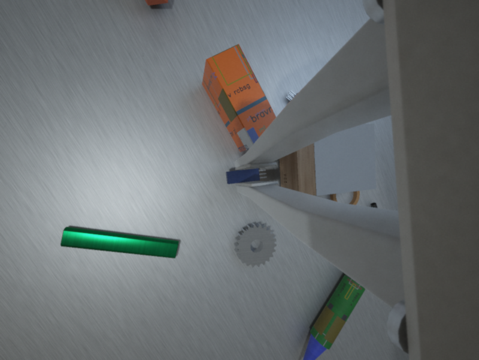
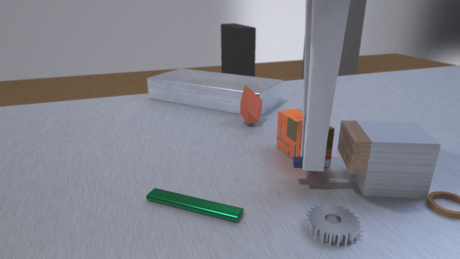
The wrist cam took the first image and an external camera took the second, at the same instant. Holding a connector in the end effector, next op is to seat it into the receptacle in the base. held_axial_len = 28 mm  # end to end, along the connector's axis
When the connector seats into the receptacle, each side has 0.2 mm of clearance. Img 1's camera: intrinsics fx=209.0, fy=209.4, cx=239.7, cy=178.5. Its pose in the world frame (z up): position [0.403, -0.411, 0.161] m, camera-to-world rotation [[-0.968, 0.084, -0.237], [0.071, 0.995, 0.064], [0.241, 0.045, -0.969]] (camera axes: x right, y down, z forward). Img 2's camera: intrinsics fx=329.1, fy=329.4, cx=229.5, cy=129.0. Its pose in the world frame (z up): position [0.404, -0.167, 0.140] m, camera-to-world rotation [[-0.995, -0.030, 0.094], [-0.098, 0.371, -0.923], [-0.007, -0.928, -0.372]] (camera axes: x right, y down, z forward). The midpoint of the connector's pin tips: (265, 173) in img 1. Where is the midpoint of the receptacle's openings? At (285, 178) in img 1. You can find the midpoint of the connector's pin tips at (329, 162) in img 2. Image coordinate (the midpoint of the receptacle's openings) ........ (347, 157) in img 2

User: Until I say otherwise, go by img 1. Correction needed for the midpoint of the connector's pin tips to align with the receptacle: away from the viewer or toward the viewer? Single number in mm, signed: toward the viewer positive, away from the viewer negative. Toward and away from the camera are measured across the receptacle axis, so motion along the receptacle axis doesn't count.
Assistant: 6.8

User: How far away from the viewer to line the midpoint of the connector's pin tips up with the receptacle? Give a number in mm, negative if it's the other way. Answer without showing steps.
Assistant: -6.8

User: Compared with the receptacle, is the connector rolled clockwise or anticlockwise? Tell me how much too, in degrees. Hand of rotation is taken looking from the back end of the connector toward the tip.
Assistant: Unclear from this view: probably between 5 deg clockwise and 28 deg anticlockwise. A closer look or another angle would help.
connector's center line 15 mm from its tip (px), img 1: (245, 175)
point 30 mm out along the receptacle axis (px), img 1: (244, 182)
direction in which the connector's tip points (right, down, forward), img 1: [0.97, -0.11, 0.21]
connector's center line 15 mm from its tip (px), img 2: (310, 162)
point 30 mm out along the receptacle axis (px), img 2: (307, 155)
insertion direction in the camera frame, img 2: [1.00, 0.03, -0.09]
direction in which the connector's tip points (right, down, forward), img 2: [1.00, 0.00, -0.07]
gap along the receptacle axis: 11.7 mm
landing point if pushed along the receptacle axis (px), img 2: (345, 163)
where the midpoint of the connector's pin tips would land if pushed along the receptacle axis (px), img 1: (280, 172)
